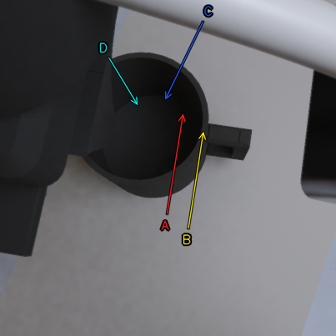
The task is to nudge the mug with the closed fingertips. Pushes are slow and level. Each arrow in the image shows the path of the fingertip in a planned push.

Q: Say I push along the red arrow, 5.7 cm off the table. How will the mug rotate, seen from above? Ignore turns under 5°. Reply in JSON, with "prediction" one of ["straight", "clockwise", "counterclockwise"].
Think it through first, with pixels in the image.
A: The push goes from (167, 213) to (182, 114).
In the image, it goes mostly up.
The center of mass is at (156, 135). Projected to the push's height, it's at (153, 128).
The push's line passes right of the center of mass.
Pushing up, right of the center of mass, turns it counterclockwise.
Answer: {"prediction": "counterclockwise"}
